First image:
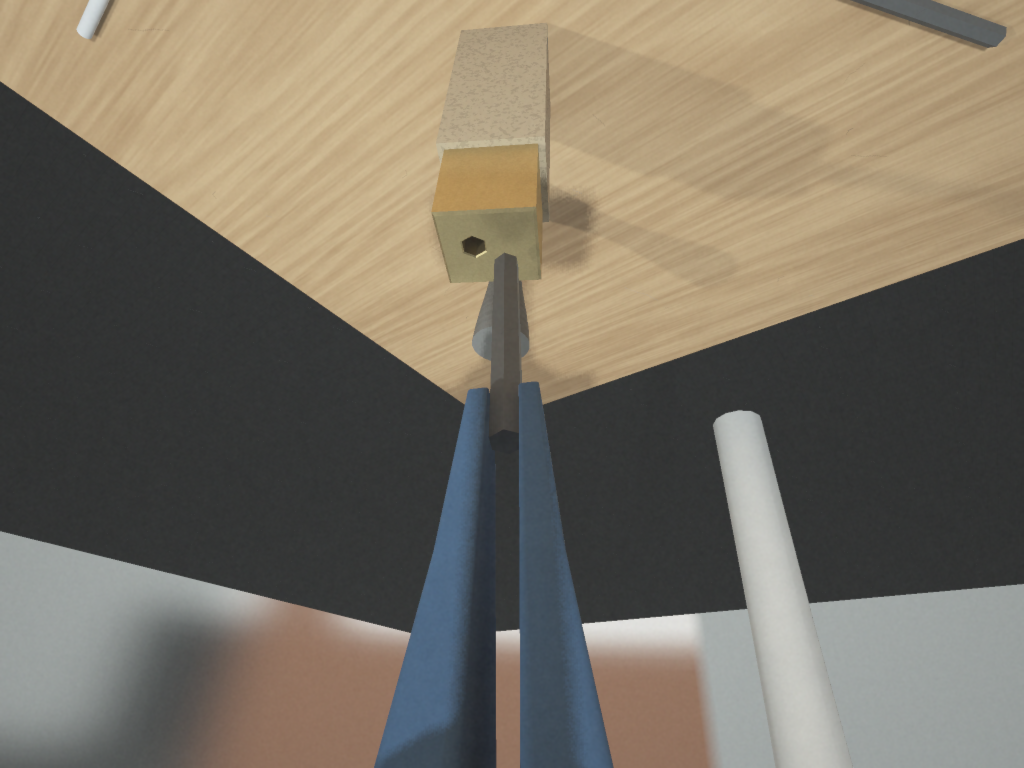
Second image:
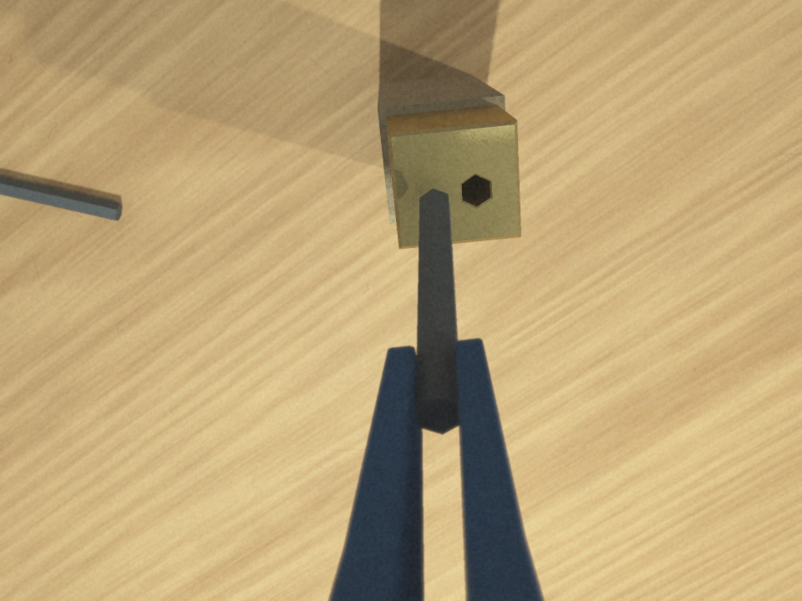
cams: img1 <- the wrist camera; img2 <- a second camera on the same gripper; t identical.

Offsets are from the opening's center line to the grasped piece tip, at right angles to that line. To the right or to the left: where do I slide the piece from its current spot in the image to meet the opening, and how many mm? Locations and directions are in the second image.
To the right, 12.3 mm
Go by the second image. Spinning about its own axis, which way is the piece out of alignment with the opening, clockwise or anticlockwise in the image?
It's out anticlockwise.
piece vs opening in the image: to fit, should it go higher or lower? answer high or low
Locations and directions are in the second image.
high
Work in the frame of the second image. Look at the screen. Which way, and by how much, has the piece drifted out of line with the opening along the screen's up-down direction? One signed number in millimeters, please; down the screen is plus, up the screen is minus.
+1.1 mm
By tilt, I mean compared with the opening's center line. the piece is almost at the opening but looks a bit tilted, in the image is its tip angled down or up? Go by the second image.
its tip is angled up.
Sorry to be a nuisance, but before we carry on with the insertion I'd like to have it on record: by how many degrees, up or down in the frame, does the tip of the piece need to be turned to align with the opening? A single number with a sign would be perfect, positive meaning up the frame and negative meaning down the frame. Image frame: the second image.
-13°
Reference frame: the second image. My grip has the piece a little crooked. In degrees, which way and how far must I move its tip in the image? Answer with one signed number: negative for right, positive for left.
3°
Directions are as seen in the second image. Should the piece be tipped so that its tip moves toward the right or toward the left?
Its tip should move toward the left.
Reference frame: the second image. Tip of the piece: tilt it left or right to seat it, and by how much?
Left by 3°
